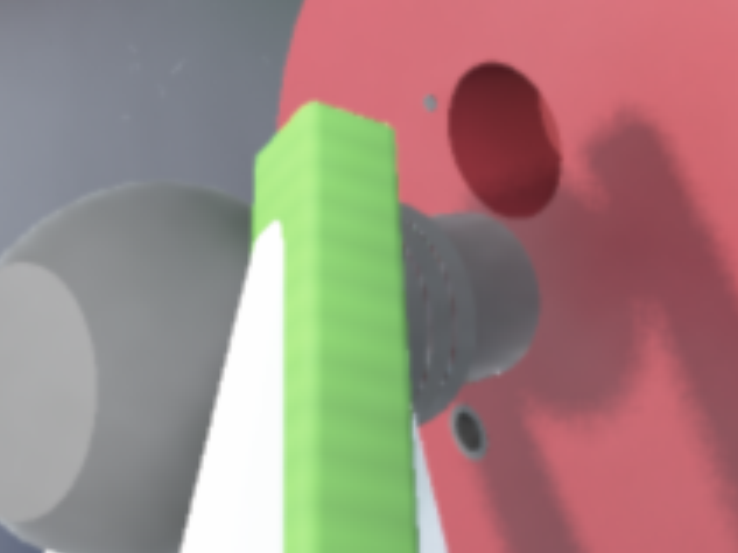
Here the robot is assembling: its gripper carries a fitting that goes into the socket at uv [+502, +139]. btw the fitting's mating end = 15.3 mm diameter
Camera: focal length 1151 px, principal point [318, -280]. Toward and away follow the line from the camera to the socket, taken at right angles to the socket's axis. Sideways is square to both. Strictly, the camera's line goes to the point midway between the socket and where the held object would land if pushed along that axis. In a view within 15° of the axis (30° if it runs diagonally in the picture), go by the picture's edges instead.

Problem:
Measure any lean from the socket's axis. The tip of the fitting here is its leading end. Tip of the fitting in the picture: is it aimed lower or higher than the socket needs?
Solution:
lower

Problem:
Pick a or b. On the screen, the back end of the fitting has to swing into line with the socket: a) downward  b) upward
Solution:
a

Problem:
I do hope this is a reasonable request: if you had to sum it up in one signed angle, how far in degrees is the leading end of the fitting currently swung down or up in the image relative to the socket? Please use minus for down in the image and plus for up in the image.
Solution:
-6°

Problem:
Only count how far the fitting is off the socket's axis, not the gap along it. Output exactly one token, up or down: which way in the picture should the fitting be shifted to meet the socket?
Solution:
up

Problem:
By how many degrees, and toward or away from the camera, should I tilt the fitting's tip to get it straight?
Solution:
18 degrees, toward the camera.

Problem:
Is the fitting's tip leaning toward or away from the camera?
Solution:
It's leaning away from the camera.

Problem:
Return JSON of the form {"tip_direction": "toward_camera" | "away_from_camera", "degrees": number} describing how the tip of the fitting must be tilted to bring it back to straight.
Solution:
{"tip_direction": "toward_camera", "degrees": 18}
